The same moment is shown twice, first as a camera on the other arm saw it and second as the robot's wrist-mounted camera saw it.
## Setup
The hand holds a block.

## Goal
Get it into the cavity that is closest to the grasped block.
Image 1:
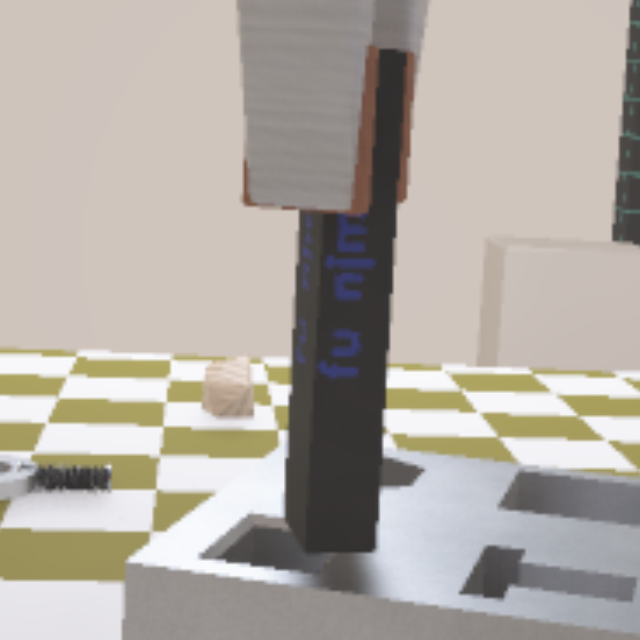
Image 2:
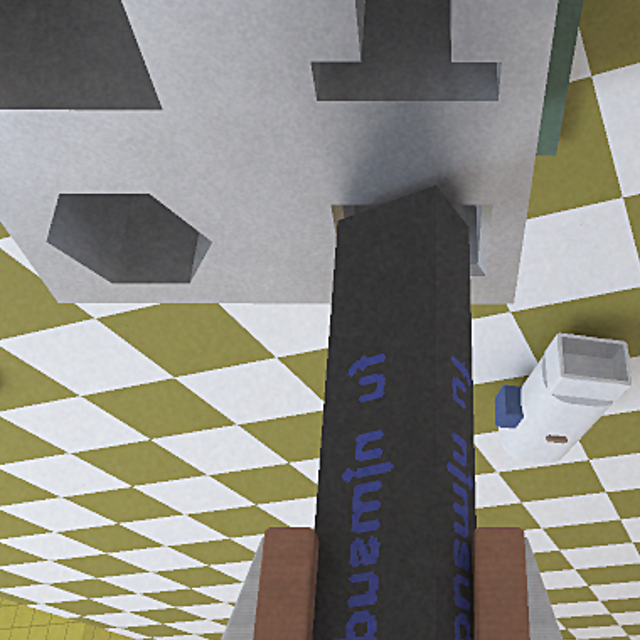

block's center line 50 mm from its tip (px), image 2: (396, 497)
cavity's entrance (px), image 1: (281, 541)
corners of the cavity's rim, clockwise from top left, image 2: (341, 211), (482, 211), (478, 271), (350, 270)
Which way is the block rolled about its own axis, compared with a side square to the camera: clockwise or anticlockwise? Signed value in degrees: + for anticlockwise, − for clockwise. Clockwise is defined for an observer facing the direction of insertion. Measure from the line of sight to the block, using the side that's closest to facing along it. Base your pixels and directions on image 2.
30.7
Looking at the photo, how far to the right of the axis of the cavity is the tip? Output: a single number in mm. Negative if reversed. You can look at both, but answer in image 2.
-1.8
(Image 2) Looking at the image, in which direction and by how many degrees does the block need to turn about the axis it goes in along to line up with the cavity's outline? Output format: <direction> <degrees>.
clockwise 27.8
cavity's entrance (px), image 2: (413, 242)
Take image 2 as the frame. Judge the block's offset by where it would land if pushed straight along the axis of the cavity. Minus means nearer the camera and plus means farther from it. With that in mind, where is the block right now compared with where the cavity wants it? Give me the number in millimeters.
-7.8 mm
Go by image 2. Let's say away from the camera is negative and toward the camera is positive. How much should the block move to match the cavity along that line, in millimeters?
-7.8 mm
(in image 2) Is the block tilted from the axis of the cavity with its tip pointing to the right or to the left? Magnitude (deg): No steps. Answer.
left, 0.1 deg
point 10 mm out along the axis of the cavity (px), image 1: (284, 484)
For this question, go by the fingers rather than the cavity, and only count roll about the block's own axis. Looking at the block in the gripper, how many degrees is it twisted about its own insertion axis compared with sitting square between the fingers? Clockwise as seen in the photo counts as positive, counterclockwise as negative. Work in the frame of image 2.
-27.8°
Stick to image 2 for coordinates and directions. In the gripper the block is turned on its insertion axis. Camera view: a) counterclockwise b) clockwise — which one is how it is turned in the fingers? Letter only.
a
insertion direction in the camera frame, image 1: [-0.06, 0.99, 0.11]
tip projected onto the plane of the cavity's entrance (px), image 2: (403, 214)
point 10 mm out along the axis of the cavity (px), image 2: (412, 287)
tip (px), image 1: (328, 535)
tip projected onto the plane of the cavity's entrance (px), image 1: (327, 545)
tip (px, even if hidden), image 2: (403, 221)
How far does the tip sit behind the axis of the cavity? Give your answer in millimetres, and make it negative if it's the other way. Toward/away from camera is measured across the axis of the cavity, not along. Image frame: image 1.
-0.7
